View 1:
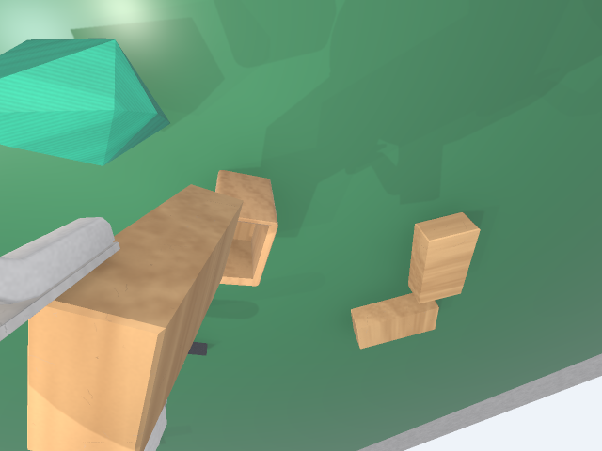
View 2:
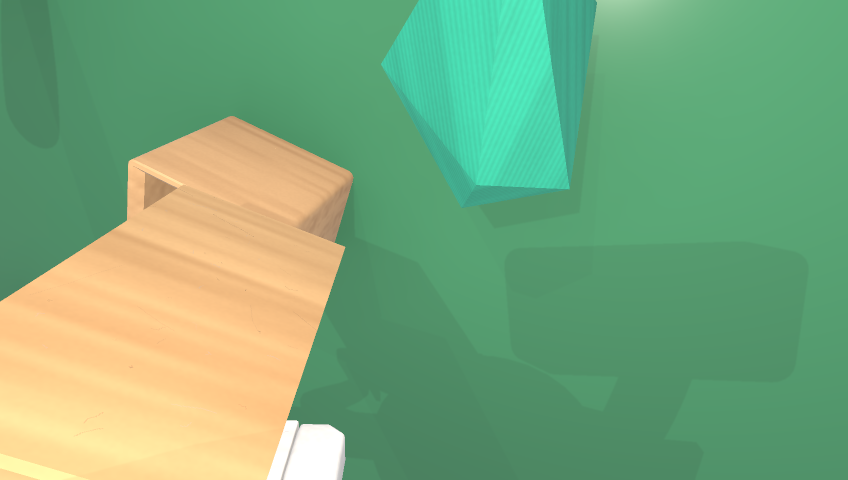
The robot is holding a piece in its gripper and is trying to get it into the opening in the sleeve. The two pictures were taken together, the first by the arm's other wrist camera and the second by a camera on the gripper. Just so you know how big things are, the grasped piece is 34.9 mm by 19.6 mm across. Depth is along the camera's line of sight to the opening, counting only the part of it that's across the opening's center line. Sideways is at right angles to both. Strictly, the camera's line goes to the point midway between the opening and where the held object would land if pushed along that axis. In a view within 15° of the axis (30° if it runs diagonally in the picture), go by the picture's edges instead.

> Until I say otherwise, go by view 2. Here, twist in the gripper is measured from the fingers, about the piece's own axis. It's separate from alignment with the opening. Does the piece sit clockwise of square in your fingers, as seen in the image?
Yes

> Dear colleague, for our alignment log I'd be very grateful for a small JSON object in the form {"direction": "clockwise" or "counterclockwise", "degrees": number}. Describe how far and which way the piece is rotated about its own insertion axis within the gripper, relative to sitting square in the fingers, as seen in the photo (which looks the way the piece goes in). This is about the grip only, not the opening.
{"direction": "clockwise", "degrees": 21}

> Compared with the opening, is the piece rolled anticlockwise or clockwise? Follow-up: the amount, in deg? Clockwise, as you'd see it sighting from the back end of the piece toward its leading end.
3 degrees clockwise

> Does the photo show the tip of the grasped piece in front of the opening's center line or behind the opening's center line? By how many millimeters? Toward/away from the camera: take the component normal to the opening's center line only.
25 mm in front

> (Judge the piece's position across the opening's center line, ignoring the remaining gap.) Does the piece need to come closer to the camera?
No.

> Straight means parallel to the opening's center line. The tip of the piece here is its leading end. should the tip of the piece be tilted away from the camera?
no

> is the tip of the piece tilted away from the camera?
yes
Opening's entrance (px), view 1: (239, 254)
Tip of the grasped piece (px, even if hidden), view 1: (208, 233)
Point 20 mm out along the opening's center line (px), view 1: (239, 287)
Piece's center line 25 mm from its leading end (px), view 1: (185, 264)
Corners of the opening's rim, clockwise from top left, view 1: (221, 222), (269, 228), (253, 281), (211, 278)
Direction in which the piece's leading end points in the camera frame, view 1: [-0.01, -0.36, 0.93]
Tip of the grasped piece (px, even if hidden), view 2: (253, 255)
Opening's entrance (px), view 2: (199, 241)
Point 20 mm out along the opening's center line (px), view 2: (140, 282)
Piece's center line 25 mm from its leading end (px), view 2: (211, 311)
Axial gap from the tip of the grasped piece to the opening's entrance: 13 mm
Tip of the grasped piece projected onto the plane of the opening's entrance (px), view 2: (284, 228)
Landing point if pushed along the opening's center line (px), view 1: (210, 214)

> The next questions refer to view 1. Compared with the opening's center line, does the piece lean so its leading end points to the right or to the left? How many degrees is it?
12 degrees right

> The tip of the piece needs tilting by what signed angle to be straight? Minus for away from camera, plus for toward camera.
+16°

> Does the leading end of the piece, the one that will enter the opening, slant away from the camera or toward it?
away
